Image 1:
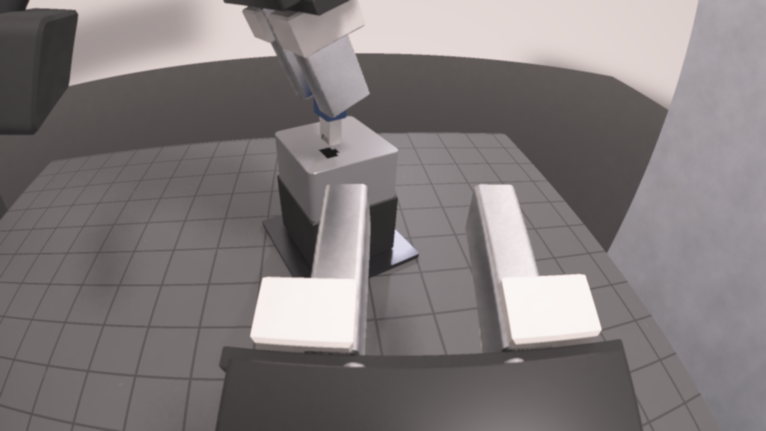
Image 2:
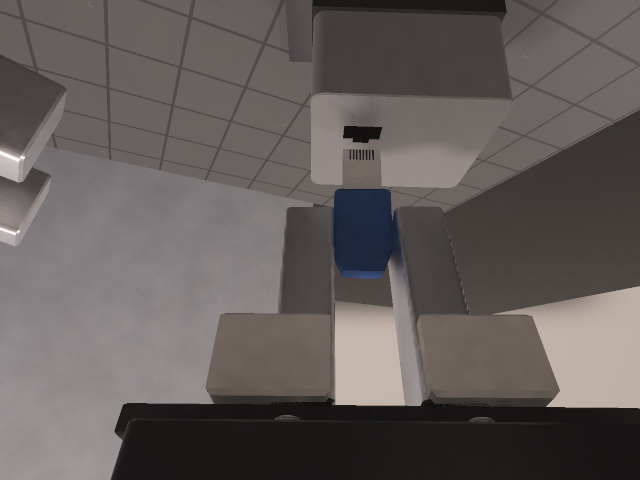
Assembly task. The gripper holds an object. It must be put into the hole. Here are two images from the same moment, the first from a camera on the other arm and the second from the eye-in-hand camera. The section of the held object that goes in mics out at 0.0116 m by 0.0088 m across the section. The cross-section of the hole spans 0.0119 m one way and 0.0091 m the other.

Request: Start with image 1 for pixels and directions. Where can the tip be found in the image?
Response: (330, 140)
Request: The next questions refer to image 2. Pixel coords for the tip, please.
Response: (360, 154)
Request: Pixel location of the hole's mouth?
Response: (362, 132)
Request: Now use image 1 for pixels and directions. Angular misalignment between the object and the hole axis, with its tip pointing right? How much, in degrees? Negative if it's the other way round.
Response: 0
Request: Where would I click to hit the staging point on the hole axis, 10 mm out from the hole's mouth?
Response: (328, 136)
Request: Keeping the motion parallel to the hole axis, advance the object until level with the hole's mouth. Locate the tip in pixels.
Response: (330, 152)
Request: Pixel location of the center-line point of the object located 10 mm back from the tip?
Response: (330, 124)
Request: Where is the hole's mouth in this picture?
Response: (328, 152)
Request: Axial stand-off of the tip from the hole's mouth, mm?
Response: 7 mm
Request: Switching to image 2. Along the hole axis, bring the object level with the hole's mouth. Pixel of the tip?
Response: (360, 134)
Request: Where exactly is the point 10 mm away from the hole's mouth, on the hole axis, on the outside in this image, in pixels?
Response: (362, 160)
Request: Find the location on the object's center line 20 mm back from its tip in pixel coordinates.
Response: (361, 212)
